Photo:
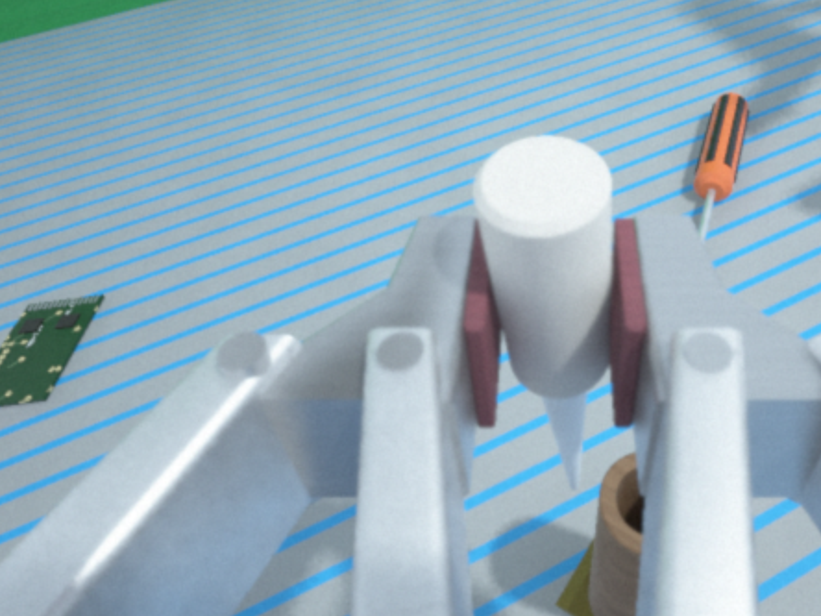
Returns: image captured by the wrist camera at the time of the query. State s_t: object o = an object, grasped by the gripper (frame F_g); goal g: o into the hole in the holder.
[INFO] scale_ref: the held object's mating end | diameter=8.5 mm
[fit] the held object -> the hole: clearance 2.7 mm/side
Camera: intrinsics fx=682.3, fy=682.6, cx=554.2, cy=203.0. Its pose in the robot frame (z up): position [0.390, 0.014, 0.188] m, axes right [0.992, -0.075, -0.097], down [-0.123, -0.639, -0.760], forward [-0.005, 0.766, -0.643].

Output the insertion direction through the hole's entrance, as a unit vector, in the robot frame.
[-0.09, 0.07, -0.99]
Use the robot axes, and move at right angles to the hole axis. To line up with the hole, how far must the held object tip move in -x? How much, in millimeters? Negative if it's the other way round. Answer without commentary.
-14.6
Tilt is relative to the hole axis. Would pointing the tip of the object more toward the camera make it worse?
No
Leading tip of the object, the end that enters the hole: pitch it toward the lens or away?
Toward the lens
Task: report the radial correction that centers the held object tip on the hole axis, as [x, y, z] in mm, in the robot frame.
[14.6, -3.3, -1.6]
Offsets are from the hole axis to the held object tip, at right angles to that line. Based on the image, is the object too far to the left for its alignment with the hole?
Yes
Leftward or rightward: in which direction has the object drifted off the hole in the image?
Leftward
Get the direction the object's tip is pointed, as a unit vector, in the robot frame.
[-0.03, 0.13, -0.99]
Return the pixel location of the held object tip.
(574, 486)
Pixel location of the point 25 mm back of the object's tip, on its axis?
(568, 431)
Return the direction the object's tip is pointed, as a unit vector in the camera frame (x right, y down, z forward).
[0.06, 0.67, 0.74]
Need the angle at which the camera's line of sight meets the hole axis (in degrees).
23.8
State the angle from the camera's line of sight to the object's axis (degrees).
19.8
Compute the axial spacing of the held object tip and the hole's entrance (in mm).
1.3
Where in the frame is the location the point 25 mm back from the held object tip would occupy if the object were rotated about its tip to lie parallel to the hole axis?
(577, 421)
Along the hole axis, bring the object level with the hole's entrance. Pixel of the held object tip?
(574, 488)
